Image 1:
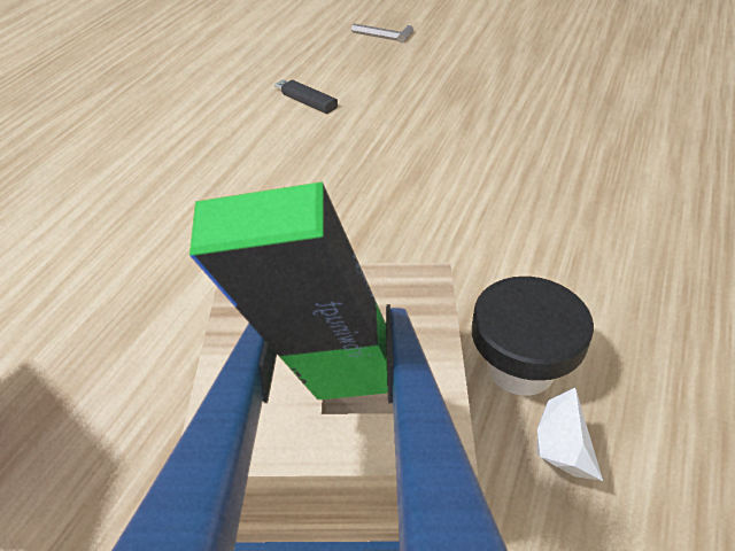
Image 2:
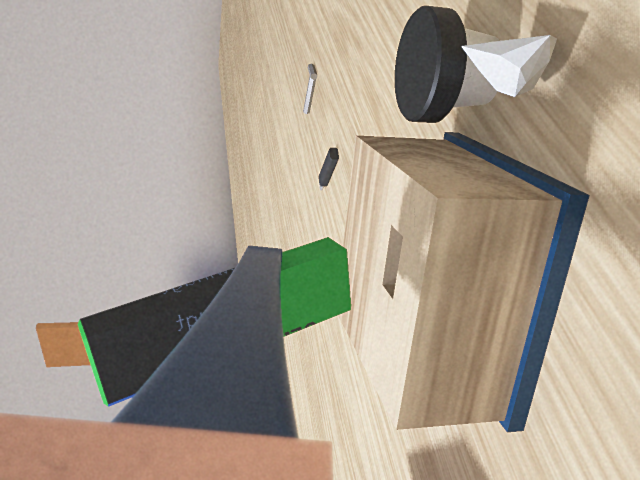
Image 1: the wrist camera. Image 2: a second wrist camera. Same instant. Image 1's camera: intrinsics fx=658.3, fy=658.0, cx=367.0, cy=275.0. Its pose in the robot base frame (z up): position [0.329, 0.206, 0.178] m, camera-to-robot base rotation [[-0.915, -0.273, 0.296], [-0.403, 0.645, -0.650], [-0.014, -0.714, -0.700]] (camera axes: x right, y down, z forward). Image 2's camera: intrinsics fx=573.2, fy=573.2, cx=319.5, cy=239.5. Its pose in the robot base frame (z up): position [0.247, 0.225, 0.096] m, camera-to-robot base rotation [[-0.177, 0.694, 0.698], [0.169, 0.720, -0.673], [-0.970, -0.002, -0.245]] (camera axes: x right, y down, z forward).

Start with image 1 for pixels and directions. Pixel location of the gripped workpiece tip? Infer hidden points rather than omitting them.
(359, 377)
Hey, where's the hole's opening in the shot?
(361, 397)
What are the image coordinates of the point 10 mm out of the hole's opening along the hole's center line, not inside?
(360, 375)
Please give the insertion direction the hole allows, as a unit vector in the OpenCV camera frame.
[0.01, 0.71, 0.70]
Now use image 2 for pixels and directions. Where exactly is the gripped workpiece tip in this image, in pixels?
(341, 272)
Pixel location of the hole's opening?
(392, 262)
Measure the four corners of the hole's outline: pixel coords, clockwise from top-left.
(391, 224), (403, 237), (393, 299), (382, 284)
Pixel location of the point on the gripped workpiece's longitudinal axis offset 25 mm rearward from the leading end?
(265, 300)
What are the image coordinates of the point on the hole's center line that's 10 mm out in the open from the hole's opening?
(361, 262)
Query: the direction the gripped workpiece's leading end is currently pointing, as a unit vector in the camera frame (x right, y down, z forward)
[0.86, -0.29, 0.41]
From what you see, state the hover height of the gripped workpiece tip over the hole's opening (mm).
18.4
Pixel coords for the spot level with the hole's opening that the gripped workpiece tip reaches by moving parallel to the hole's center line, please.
(400, 272)
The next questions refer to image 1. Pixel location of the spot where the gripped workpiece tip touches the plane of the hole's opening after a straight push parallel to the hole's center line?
(360, 420)
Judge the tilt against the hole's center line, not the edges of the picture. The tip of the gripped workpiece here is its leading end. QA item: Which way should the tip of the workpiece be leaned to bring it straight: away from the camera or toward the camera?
The tip should be leaned 16.5° toward the camera.
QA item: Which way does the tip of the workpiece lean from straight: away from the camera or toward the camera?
The tip leans 16.5° away from the camera.
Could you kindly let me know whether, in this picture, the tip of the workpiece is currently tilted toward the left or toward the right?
The tip is tilted toward the right.
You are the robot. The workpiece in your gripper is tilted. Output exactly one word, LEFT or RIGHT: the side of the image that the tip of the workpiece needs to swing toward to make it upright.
LEFT
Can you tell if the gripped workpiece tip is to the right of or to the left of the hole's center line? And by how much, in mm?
0.3 mm left
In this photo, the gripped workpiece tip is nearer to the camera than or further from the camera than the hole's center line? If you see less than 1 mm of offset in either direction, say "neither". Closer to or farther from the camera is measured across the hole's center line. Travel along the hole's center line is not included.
Nearer
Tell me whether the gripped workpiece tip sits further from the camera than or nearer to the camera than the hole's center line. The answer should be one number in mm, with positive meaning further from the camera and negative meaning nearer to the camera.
-7.2
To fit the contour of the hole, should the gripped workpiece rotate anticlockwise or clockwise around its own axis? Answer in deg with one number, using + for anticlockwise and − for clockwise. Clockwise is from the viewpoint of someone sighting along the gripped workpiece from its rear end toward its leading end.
0.0
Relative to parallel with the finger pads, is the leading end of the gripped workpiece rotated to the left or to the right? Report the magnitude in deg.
11.9° right
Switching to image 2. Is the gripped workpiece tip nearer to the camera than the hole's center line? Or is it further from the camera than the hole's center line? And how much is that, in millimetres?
6.4 mm nearer
